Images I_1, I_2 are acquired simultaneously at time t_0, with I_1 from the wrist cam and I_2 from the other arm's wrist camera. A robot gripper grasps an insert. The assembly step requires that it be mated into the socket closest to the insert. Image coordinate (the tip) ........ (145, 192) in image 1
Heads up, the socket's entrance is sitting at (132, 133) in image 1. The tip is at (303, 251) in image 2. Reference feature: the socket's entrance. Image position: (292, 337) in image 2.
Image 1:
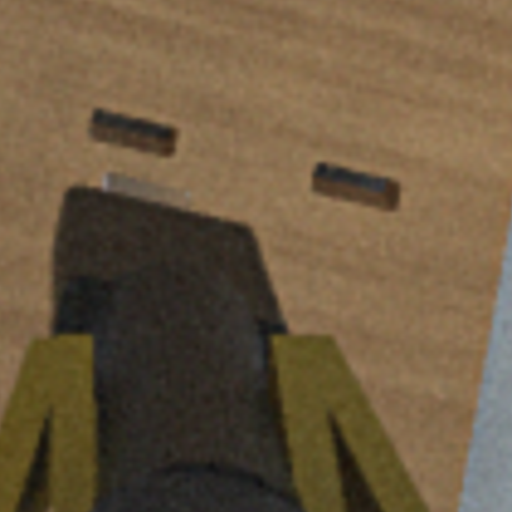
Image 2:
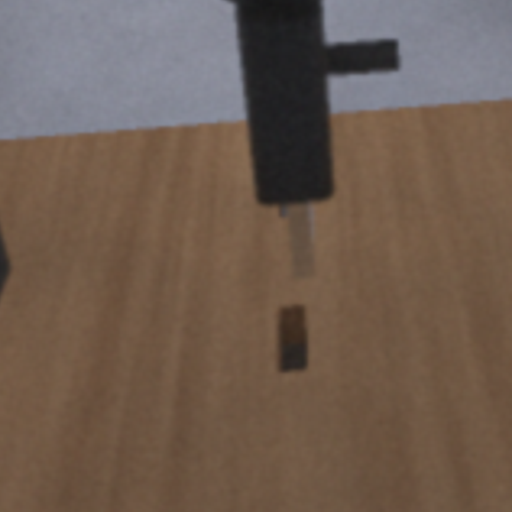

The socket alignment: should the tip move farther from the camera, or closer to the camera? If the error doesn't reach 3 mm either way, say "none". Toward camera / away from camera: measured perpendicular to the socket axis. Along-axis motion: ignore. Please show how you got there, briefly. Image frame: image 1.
Image 1: tip at (145, 192), socket at (132, 133)
Image 2: tip at (303, 251), socket at (292, 337)
Let g be the gap along the axis, d the offset away from image 1's camera, and s the offset to the right in image 1
s ≈ 0.3 mm
In image 1 it looks 5.5 mm out along the axis: 0.29 g + 0.96 d = 5.5
In image 2 it looks 8.5 mm out along the axis: 0.69 g + 0.22 d + 0.69 s = 8.5
Solving: g = 11.3 mm, d = 2.3 mm
Answer: none
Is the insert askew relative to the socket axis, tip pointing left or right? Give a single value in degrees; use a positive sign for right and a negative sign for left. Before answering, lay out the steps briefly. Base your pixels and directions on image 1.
Tip at (145, 192)
50 mm back along its center line: (187, 456)
If it were straight, that would be at (187, 457)
The difference has a component of 0.7 px right
At about 15.01 px/mm, that's 0.7 / 15.01 = 0.0 mm
Its tail end leans asin(0.0 / 50) = 0° that way
Answer: 0
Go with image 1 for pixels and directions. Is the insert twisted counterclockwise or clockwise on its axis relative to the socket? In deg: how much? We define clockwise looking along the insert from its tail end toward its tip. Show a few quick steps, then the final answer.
Across its tip, its midline runs from (106, 182) to (184, 201)
Matched to the socket, that would run from (106, 182) to (184, 201)
So it's rolled about 0°
Answer: 0°
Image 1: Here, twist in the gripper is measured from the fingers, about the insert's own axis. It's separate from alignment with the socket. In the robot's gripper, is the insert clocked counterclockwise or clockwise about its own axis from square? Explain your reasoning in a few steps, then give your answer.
Across its tip, its midline runs from (106, 182) to (184, 201)
Square in the fingers, that would run from (105, 192) to (185, 192)
So it's rolled about 13° clockwise
Answer: Clockwise
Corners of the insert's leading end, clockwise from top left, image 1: (108, 171), (186, 190), (182, 212), (103, 193)
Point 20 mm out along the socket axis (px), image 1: (142, 199)
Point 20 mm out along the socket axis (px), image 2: (278, 197)
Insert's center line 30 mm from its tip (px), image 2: (283, 13)
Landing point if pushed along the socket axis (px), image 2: (310, 327)
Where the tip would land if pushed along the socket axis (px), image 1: (139, 155)
